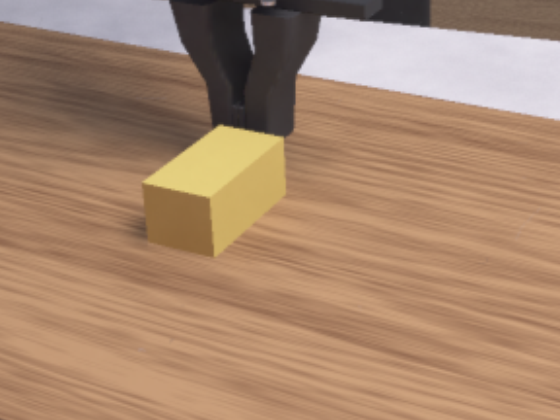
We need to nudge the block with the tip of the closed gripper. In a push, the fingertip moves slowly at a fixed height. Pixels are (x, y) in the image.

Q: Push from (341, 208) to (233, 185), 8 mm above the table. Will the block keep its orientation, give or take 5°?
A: No
